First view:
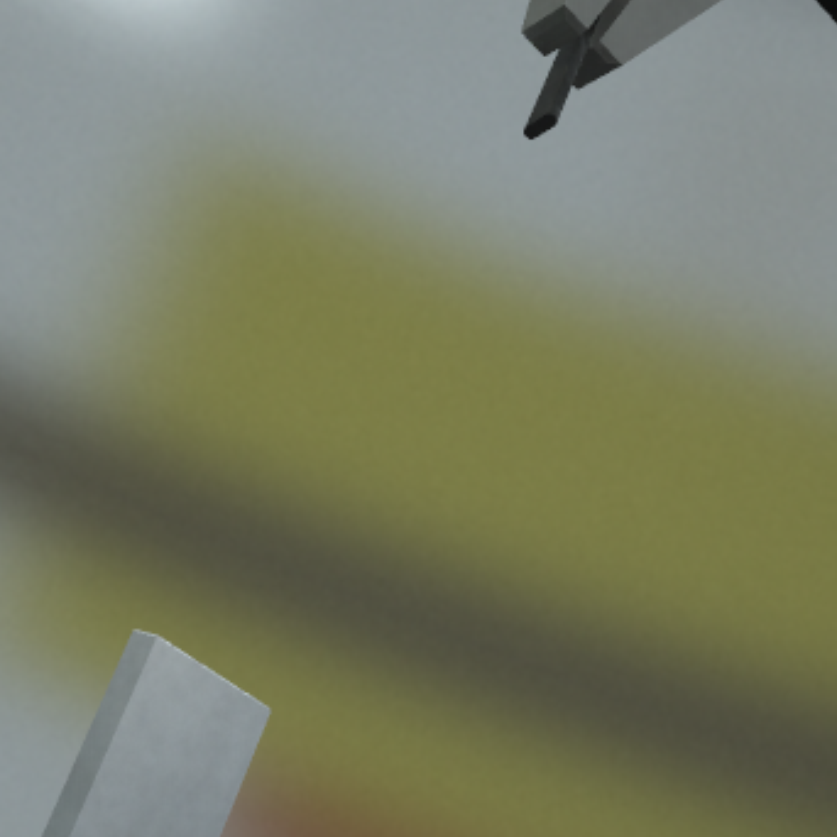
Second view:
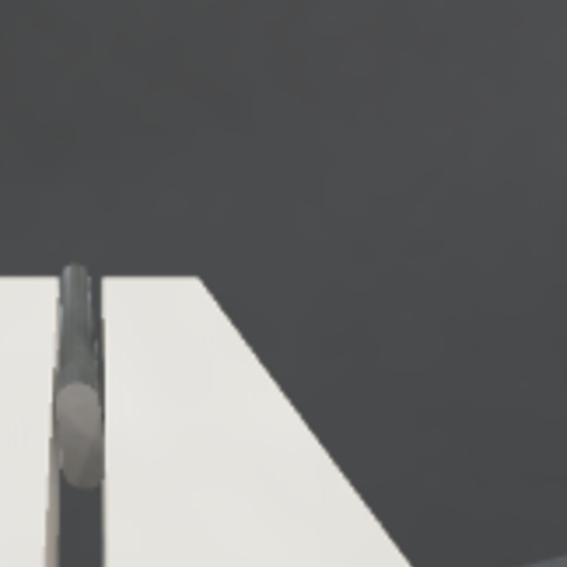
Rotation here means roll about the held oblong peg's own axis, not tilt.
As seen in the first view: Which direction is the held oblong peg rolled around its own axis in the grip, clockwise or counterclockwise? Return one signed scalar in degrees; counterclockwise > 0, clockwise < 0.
-6
